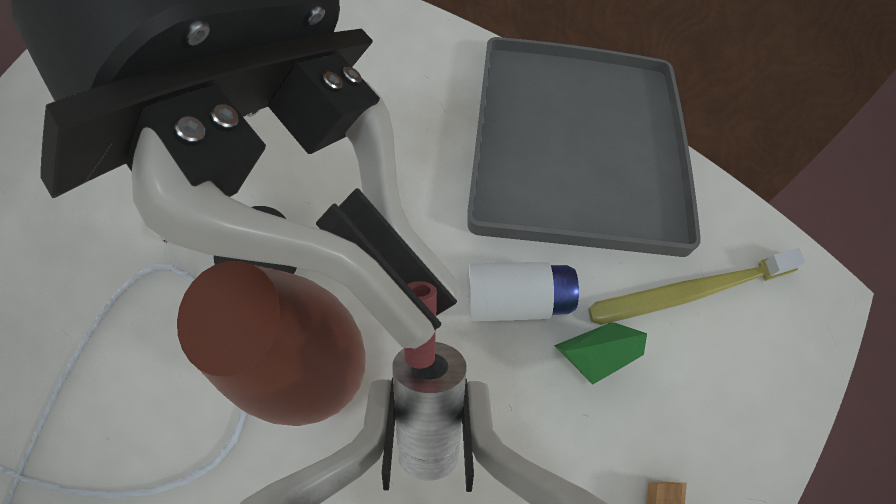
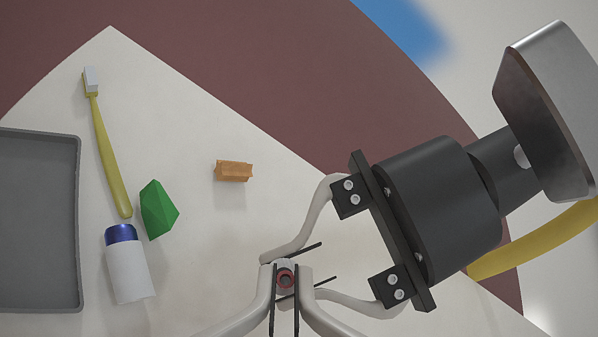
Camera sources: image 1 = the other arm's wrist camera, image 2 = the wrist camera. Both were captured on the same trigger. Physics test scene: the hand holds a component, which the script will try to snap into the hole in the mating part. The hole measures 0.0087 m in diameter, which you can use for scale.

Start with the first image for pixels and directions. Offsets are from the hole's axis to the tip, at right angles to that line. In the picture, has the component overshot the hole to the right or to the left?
It has overshot to the left.

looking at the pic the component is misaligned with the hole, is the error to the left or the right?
to the left
